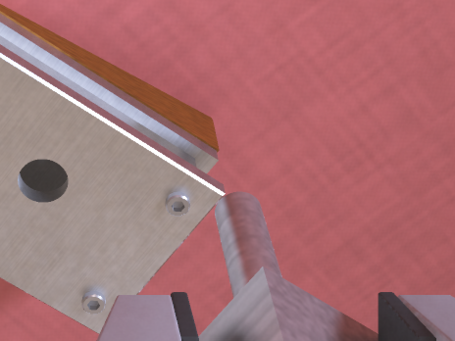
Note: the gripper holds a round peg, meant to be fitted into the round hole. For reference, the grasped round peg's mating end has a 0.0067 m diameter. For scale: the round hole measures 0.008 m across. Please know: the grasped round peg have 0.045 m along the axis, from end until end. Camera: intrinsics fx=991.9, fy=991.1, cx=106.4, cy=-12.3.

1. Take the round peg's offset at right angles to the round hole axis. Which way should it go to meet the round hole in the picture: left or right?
Left
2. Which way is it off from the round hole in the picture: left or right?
Right
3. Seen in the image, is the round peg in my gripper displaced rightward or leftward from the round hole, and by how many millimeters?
Rightward, 29.1 mm
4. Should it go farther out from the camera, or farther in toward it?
Farther out from the camera, 3.0 mm.
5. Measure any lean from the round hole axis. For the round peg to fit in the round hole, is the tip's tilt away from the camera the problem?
No
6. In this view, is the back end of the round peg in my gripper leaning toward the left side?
No
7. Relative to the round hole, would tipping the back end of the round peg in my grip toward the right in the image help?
No
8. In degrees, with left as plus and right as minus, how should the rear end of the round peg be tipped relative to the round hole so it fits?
+2°
